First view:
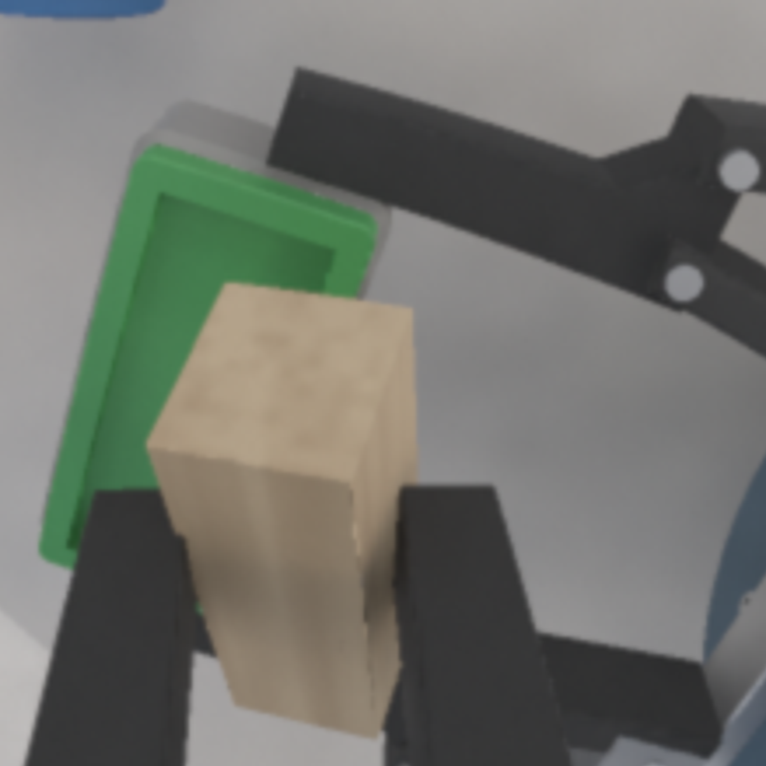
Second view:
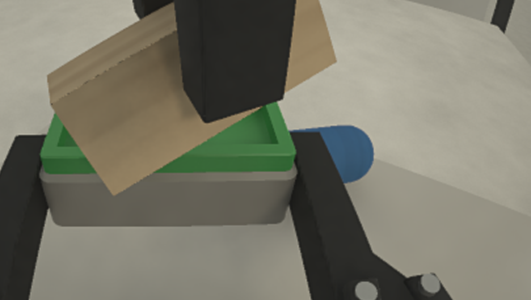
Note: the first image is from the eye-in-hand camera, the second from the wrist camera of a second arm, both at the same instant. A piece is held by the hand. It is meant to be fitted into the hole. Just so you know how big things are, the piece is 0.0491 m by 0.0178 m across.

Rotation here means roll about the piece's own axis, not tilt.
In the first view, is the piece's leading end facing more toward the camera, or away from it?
Away

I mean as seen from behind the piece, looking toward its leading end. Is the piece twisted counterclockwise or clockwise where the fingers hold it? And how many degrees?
5.8° counterclockwise
